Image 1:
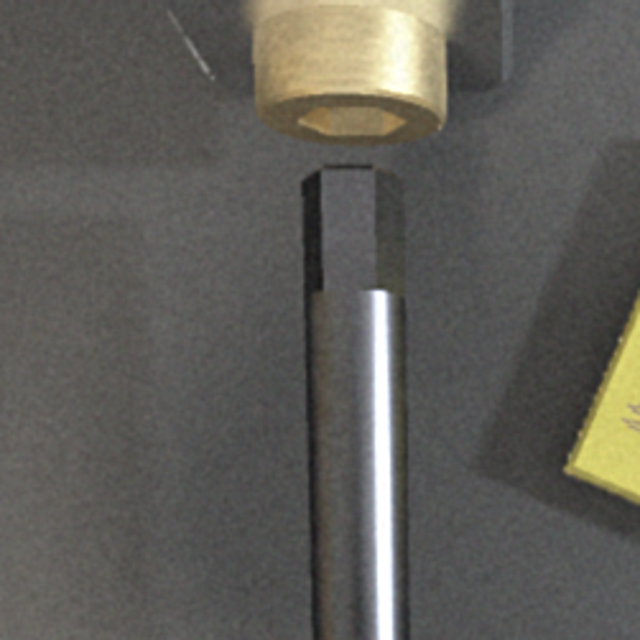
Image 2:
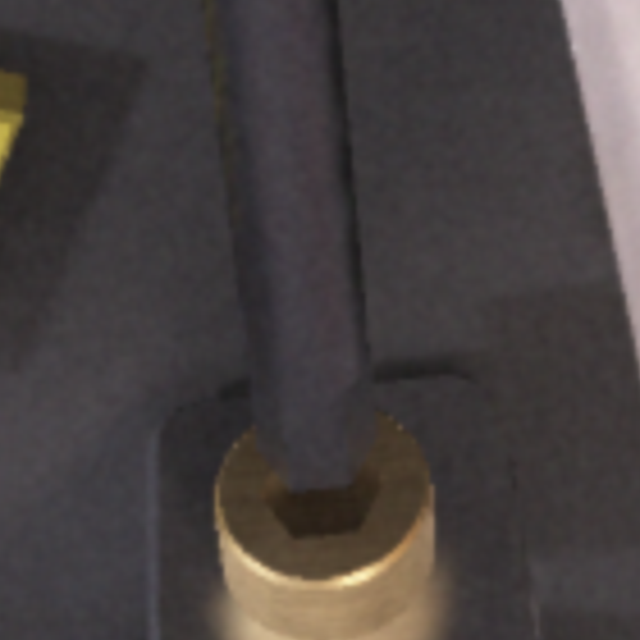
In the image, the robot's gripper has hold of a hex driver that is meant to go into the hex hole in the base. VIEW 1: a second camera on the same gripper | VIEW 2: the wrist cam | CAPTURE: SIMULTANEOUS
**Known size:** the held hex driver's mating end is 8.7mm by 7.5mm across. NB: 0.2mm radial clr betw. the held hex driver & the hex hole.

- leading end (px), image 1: (352, 174)
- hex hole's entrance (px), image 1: (351, 121)
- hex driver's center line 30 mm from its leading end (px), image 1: (359, 537)
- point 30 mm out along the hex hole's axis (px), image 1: (358, 488)
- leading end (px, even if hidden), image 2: (317, 447)
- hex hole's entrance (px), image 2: (322, 486)
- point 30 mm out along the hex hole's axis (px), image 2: (289, 184)
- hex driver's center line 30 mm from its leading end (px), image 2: (284, 140)
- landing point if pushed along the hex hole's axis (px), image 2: (322, 487)
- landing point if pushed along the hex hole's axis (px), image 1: (351, 121)
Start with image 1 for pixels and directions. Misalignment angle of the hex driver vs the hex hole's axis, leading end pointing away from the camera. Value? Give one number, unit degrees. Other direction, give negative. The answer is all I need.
0.2
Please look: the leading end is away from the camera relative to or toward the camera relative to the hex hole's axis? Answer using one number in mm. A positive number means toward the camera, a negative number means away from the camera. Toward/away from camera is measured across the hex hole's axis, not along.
0.0
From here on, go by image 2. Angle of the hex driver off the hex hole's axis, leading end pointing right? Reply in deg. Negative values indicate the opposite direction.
0.0
